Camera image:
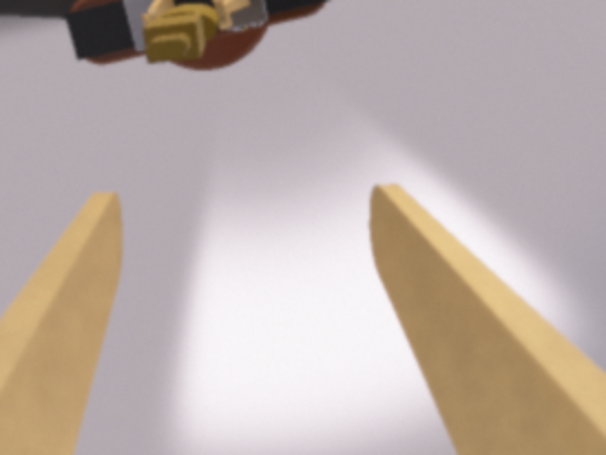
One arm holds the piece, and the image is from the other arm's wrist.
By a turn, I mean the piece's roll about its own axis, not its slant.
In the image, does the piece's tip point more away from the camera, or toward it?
toward
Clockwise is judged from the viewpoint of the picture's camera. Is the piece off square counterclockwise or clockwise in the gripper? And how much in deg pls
clockwise, 6 deg
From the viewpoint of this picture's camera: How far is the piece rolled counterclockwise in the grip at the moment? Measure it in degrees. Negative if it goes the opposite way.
-6
